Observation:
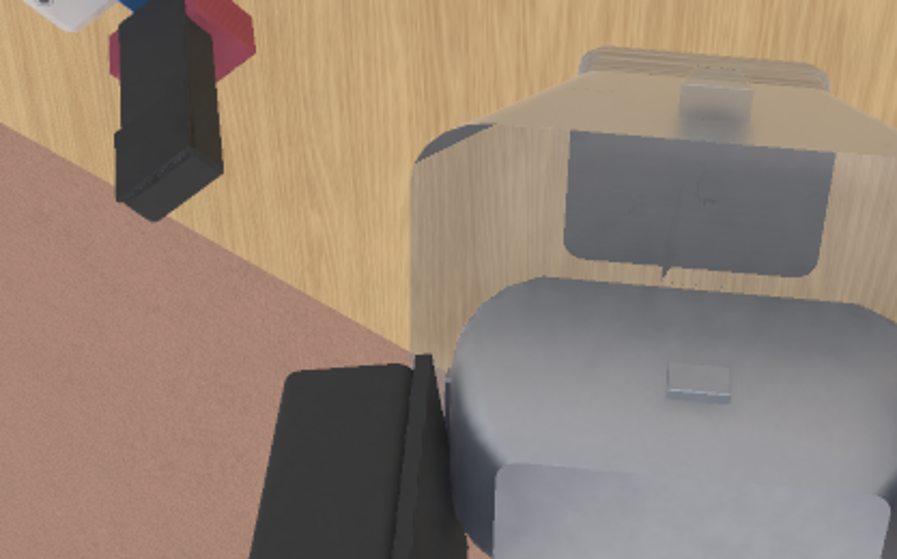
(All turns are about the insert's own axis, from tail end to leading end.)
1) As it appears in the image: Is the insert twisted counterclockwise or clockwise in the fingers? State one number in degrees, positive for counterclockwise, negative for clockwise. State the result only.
-9

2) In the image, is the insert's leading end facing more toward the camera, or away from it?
Away

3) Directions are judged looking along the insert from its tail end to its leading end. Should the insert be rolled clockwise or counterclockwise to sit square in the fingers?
Counterclockwise

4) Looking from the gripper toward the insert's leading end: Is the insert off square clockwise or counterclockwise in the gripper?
Clockwise

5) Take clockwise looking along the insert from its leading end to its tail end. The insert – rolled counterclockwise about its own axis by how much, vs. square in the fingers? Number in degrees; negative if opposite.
9
